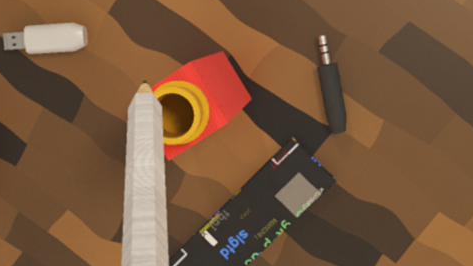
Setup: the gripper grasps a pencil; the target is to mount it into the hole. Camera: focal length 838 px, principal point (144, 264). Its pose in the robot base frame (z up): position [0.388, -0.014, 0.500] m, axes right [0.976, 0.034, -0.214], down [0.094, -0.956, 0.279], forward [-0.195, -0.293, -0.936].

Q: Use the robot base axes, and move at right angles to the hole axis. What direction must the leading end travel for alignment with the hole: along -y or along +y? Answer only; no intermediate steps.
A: -y
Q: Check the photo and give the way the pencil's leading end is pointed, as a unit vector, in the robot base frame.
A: [-0.21, 0.27, -0.94]
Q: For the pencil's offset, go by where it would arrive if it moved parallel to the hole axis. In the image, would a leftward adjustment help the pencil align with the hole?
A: No
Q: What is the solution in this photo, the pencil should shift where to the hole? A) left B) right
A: B
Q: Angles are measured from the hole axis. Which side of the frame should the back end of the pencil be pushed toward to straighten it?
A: Left
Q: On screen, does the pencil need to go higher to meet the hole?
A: No
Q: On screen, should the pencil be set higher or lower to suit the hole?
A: lower
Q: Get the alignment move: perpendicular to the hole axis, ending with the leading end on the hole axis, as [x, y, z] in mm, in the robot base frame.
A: [5.6, -11.1, 0.3]
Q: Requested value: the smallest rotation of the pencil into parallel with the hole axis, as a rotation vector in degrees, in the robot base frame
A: [-20, -6, 3]
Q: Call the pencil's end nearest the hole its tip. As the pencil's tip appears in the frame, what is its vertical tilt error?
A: Tip tilted up
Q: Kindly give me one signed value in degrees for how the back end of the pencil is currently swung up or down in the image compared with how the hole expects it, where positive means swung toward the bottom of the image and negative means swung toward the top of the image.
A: +20.7°
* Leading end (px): (145, 81)
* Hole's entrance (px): (171, 115)
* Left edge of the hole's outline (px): (149, 115)
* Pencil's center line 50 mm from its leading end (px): (145, 156)
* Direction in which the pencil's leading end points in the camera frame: [0.00, -0.54, 0.84]
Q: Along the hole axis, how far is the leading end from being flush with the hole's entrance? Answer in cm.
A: Can't tell exactly from nearly end-on: roughly 2.40 to 5.30 cm. A look from the side would help.
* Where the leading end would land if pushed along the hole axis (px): (157, 81)
